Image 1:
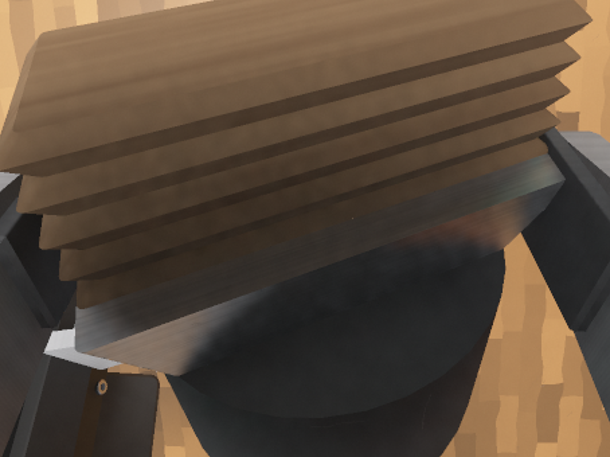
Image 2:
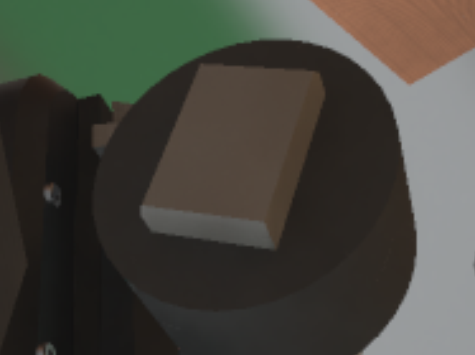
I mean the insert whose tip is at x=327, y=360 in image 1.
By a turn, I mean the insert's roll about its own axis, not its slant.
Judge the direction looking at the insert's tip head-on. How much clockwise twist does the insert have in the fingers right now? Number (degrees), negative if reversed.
21.6

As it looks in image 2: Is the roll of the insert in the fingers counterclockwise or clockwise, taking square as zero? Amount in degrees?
Clockwise, 21.6°

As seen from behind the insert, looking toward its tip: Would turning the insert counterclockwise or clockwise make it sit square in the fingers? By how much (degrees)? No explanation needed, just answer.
Clockwise, 21.6°
